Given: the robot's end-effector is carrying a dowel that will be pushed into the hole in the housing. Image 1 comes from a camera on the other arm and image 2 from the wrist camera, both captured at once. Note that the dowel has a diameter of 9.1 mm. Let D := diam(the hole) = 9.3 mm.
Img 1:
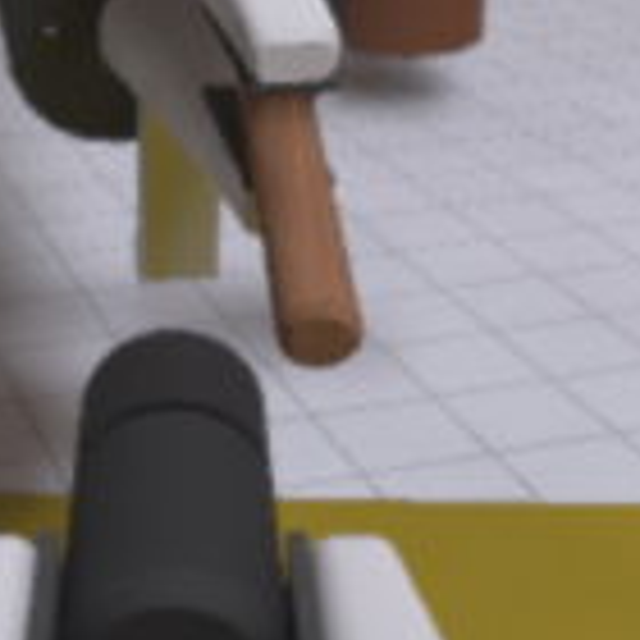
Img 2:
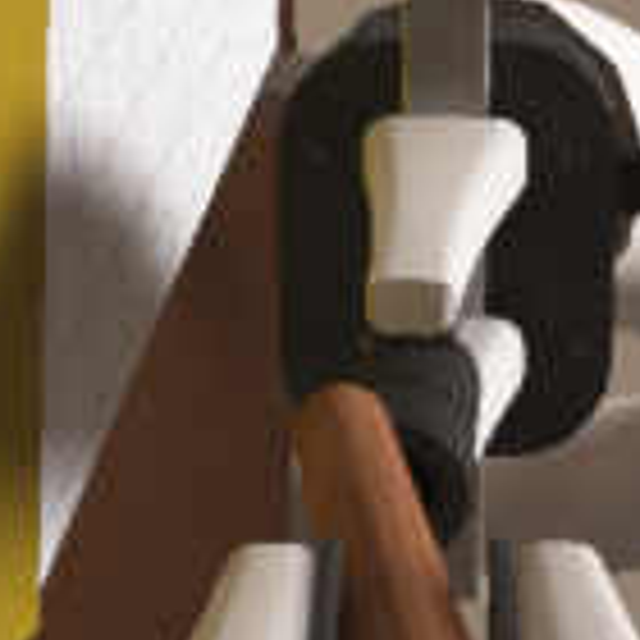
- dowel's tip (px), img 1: [321, 342]
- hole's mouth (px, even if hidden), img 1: [172, 411]
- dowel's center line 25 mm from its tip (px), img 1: [296, 206]
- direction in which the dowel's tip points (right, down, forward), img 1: [0.04, 0.51, -0.86]
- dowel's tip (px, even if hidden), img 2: [338, 425]
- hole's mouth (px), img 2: [394, 494]
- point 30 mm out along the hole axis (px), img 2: [368, 612]
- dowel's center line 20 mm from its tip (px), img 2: [365, 512]
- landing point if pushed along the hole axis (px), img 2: [361, 358]
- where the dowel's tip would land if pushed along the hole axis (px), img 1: [341, 447]
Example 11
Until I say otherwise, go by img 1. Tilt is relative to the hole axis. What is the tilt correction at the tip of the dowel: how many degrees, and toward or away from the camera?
13° toward the camera
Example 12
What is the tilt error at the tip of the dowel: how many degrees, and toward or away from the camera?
13° away from the camera
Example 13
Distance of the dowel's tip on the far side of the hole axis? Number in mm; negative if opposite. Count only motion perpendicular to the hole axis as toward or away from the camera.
+5
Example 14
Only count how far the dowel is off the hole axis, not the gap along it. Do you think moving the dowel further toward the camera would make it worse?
No
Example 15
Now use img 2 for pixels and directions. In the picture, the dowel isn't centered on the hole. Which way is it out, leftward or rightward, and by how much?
Leftward, 7 mm
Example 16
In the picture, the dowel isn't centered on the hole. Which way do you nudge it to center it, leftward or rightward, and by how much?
Rightward, 7 mm
